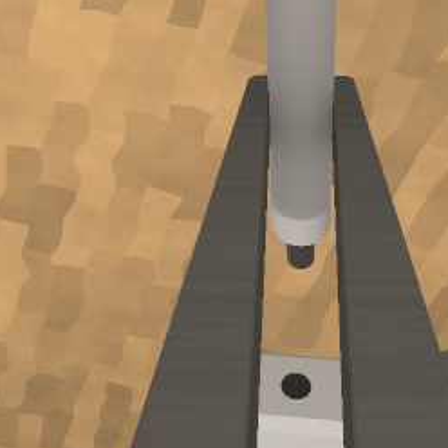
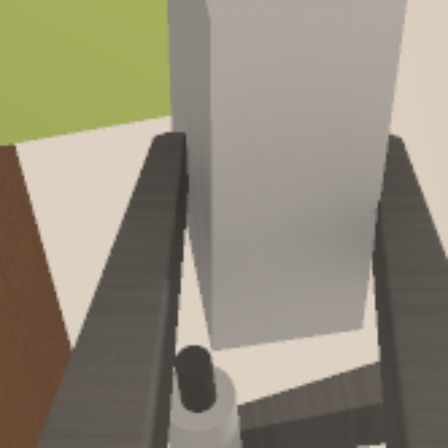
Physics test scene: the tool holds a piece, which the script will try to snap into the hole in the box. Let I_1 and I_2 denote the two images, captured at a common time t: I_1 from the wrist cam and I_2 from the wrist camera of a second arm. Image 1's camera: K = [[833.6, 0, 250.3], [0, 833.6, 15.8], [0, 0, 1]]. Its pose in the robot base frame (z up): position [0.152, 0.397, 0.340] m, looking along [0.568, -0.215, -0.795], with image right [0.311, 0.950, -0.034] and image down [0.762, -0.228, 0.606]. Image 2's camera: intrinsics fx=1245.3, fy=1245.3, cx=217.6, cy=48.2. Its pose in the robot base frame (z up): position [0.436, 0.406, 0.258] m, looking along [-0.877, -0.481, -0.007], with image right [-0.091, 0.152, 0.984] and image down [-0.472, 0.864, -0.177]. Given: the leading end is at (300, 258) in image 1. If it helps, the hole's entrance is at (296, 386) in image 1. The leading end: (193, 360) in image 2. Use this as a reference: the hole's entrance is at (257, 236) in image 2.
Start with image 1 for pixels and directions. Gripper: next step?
Swing the piece's rear end 4 deg away from the camera, pivoting on its leading end. Shift the piece 8.0 mm towards the camera. Then push it straight in.

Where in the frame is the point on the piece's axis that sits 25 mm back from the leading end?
(300, 155)

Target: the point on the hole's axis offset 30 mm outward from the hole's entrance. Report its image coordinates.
(302, 269)

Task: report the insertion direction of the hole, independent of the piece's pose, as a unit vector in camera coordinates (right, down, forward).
[-0.01, 0.87, 0.49]

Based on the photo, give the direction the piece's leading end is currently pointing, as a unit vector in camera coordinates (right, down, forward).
[0.03, 0.83, 0.55]

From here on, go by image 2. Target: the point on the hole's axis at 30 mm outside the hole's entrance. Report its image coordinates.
(252, 377)

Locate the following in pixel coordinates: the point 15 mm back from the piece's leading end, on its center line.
(201, 417)

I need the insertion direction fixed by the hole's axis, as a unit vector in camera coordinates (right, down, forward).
[0.00, -0.74, -0.68]

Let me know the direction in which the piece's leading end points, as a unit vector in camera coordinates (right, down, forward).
[-0.07, -0.70, -0.71]

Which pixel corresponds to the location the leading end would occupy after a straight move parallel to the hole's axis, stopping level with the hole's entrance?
(190, 242)

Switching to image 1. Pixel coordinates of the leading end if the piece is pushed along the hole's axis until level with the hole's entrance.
(296, 350)
